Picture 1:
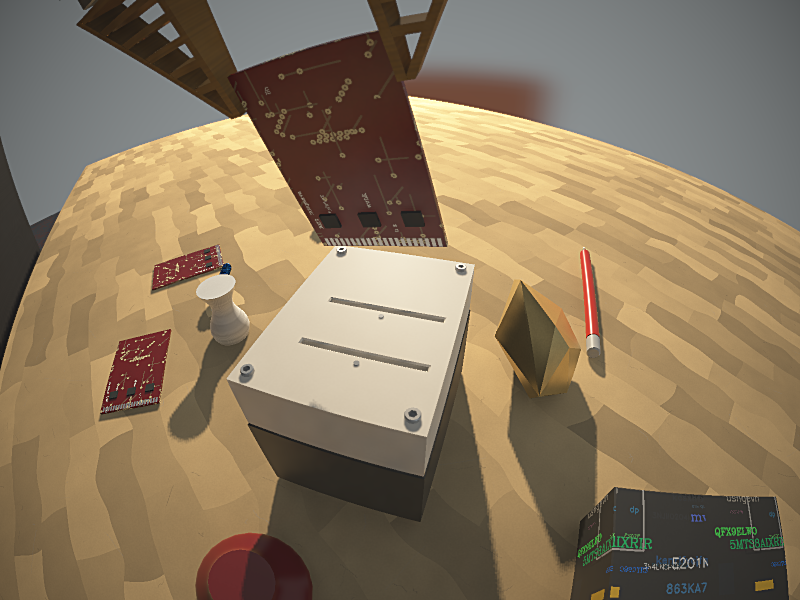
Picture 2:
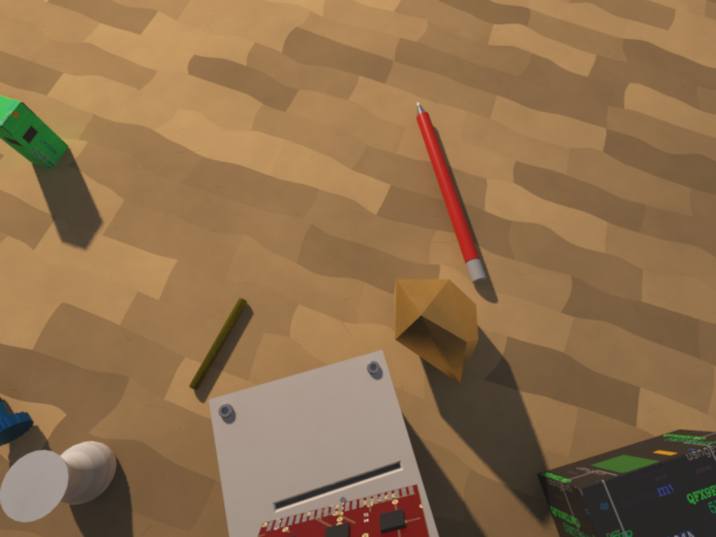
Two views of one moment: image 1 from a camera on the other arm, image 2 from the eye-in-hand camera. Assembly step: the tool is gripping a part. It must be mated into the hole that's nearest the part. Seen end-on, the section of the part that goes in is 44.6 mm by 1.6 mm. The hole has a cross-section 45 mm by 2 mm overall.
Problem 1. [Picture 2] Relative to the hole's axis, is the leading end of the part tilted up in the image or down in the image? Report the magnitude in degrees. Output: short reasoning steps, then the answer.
Leading end at (340, 505)
10 mm back along its center line: (337, 531)
If it were straight, that would be at (340, 515)
The difference has a component of 16.8 px down in the image
At about 4.6 px/mm, that's 16.8 / 4.6 = 3.7 mm
Its tail end leans asin(3.7 / 10) = 22° that way, so its leading end points up in the image
Answer: up, 22°

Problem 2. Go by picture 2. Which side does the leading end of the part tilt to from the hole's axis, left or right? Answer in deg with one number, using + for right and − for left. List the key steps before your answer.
Leading end at (340, 505)
10 mm back along its center line: (337, 531)
If it were straight, that would be at (340, 515)
The difference has a component of 2.4 px left
At about 3.95 px/mm, that's 2.4 / 3.95 = 0.6 mm
Its tail end leans asin(0.6 / 10) = 3° that way, so its leading end points right
Answer: 3

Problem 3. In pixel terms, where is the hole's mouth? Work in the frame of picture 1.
(384, 309)

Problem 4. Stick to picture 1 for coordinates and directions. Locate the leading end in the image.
(382, 244)

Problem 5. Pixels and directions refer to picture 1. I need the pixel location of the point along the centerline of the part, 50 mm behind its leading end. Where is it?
(323, 112)

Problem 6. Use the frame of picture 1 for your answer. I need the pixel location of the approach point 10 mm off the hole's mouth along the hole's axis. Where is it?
(383, 287)

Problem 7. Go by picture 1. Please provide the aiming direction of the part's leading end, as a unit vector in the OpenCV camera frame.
[0.26, 0.57, 0.78]

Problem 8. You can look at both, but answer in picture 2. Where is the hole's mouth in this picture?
(339, 485)

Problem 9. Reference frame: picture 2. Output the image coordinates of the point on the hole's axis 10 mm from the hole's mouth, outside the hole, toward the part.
(339, 492)

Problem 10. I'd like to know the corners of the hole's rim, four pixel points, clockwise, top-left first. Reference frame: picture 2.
(274, 504), (399, 462), (401, 468), (275, 510)

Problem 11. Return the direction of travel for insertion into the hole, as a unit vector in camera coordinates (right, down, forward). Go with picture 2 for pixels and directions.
[-0.05, 0.33, 0.94]

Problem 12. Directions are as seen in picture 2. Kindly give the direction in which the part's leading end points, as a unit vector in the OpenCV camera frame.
[0.02, -0.03, 1.00]

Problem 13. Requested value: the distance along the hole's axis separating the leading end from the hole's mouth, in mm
27.5 mm

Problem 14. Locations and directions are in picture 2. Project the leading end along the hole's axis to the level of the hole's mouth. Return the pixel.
(339, 485)

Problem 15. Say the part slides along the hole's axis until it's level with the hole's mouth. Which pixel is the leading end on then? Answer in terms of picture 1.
(385, 309)
